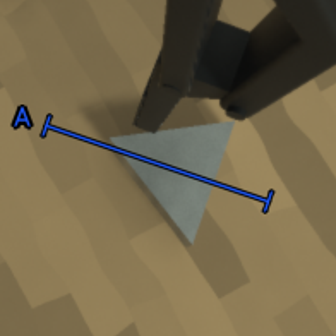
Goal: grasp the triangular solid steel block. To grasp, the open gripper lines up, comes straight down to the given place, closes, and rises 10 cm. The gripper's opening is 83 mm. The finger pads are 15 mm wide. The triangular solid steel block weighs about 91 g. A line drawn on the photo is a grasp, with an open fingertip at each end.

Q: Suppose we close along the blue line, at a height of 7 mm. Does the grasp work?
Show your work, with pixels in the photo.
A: Open fingertips: (46, 125) and (268, 201)
Way in: clear.
The fingers overlap it by 6 mm from their tips.
Width at the pads: 38 mm
Once gripped, the pads press on it head-on.
Weight: about 91 g
Center of mass: (176, 170), 5 mm horizontally from the middle of where it's gripped
The pads can hold that.
Answer: Yes
